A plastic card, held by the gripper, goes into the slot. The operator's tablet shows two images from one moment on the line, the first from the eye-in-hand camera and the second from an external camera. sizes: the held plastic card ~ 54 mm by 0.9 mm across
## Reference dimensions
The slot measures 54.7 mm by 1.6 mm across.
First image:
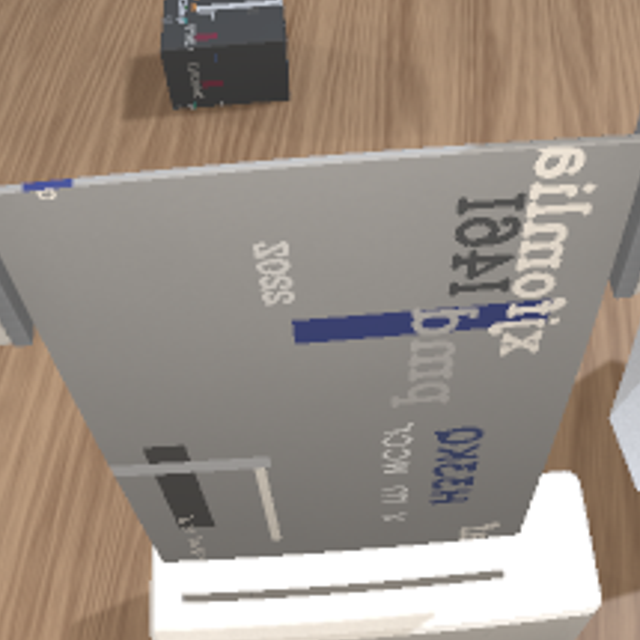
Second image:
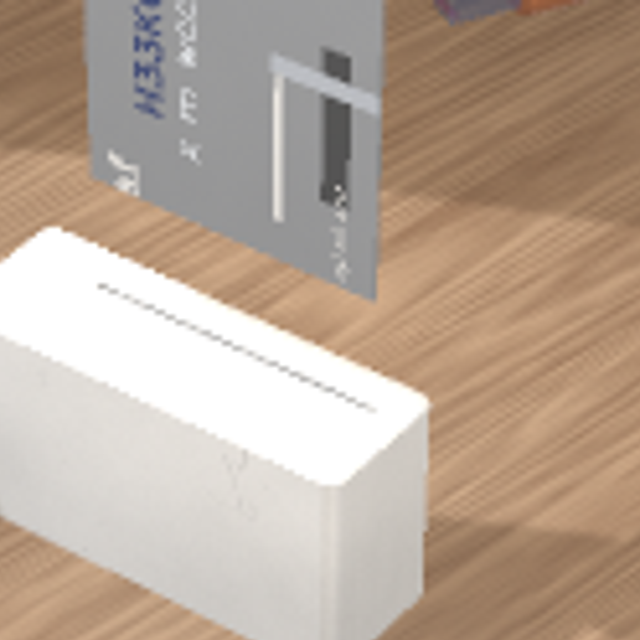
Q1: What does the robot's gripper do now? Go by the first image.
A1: It's lined up and straight, so slide it straight in.
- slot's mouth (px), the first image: [343, 589]
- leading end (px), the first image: [341, 549]
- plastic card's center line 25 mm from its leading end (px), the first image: [336, 483]
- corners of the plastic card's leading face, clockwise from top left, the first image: [172, 557], [509, 530], [510, 536], [172, 562]
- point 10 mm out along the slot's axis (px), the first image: [341, 570]
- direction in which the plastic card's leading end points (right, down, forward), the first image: [0.07, 0.58, 0.81]
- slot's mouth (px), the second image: [232, 345]
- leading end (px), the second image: [231, 238]
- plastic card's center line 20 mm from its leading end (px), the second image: [230, 125]
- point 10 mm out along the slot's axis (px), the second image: [232, 292]
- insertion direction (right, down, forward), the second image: [-0.01, 0.65, 0.76]
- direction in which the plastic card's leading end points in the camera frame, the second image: [-0.01, 0.65, 0.76]
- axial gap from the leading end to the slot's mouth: 20.0 mm
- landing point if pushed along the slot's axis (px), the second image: [232, 345]
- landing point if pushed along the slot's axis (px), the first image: [344, 588]
